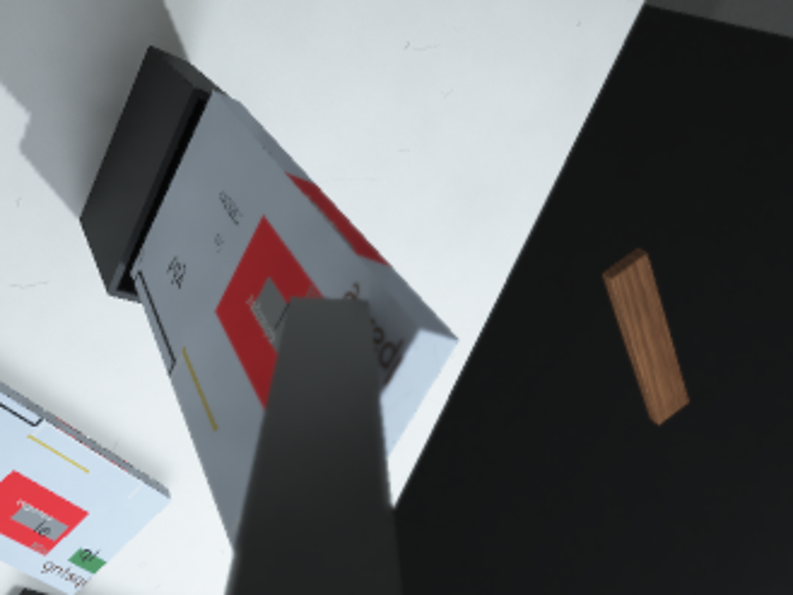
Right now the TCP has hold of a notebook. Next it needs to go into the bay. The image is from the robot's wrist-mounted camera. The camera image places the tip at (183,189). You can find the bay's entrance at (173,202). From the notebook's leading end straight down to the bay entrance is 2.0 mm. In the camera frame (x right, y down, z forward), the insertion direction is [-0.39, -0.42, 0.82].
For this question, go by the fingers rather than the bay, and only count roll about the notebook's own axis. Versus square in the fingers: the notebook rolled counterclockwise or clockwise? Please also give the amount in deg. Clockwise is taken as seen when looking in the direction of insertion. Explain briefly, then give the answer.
Across its tip, its midline runs from (143,275) to (226,95)
Square in the fingers, that would run from (189,278) to (177,88)
So it's rolled about 27° clockwise
So: 27 degrees clockwise

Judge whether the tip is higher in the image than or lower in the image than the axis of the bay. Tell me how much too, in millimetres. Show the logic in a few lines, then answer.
Tip at (183,189), bay at (173,202)
Gap along the axis ≈ 2.0 mm
Pushed straight in, it lands at (181,186)
Its miss has a component of 14.6 px up in the image
Scale that way ≈ 3.23 px/mm
Offset = 14.6 / 3.23 = 4.5 mm
So: 4.5 mm higher

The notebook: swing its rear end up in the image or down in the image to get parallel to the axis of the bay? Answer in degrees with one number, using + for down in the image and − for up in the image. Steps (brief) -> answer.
Tip at (183,189)
50 mm back along its center line: (230,269)
If it were straight, that would be at (235,260)
The difference has a component of 8.4 px down in the image
At about 3.76 px/mm, that's 8.4 / 3.76 = 2.2 mm
Its rear end leans asin(2.2 / 50) = 3° that way, so its tip points up in the image
So: -3

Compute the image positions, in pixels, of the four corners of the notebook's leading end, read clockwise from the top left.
(213,90), (239,101), (156,279), (130,272)

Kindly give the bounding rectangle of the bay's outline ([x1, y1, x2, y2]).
[117, 98, 232, 298]

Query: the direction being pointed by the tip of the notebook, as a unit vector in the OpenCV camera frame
[-0.36, -0.47, 0.81]

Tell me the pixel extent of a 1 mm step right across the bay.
3.4
